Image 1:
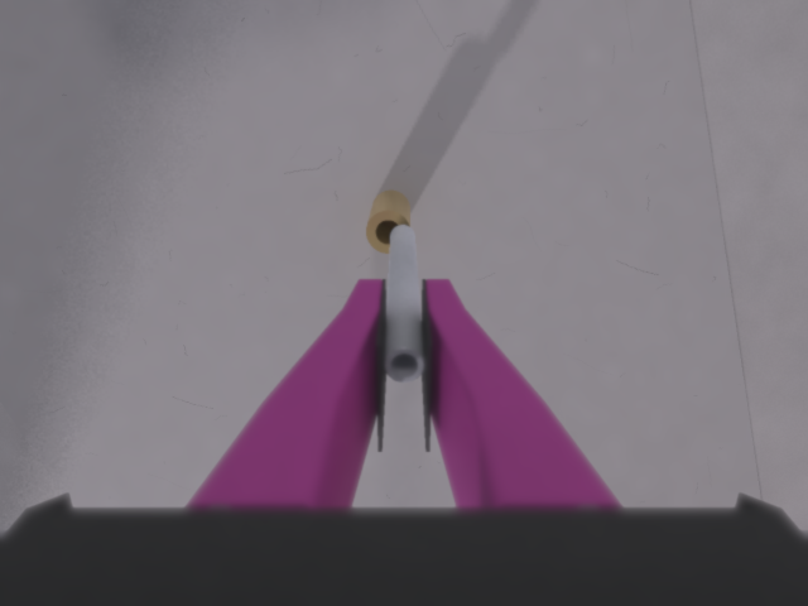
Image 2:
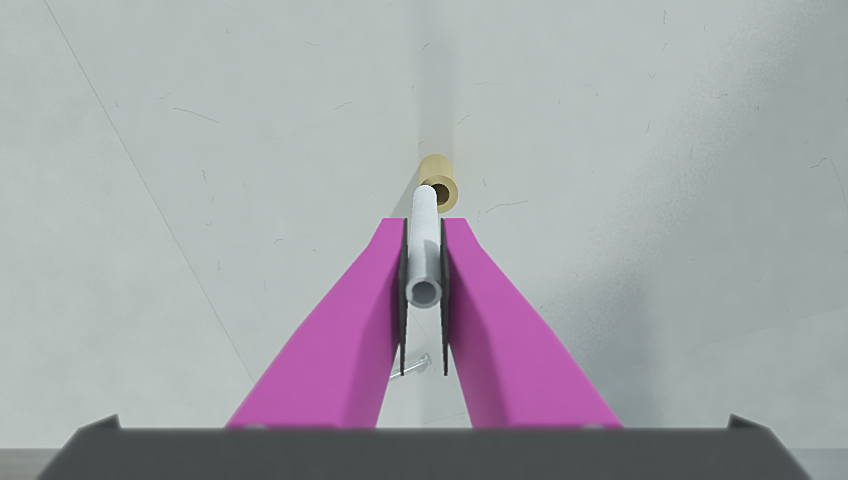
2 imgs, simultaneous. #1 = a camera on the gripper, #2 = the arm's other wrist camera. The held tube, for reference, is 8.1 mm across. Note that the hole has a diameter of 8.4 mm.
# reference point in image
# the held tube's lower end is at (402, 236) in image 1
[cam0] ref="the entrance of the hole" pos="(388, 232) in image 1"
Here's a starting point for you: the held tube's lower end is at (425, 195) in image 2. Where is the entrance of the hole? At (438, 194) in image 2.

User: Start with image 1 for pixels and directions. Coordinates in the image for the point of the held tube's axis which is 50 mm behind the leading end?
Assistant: (403, 298)

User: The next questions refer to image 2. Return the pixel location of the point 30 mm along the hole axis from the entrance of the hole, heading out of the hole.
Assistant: (441, 222)

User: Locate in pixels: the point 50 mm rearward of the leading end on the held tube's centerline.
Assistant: (424, 242)

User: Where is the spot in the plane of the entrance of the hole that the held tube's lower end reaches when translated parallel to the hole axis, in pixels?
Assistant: (425, 193)

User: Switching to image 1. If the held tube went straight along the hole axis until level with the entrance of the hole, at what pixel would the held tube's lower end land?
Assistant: (402, 234)

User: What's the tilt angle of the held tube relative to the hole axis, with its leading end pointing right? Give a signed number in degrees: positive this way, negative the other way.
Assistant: -1.0

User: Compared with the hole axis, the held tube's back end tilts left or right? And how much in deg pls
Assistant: right, 1.0°

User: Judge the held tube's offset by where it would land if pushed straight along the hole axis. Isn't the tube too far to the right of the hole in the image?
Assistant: Yes

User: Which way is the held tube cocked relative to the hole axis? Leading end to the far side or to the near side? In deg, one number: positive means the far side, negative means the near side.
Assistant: -2.5

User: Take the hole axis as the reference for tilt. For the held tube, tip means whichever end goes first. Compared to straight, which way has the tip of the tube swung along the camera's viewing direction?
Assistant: Toward the camera

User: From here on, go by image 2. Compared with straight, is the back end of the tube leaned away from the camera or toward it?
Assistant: Toward the camera

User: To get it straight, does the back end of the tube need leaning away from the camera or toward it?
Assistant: Away from the camera
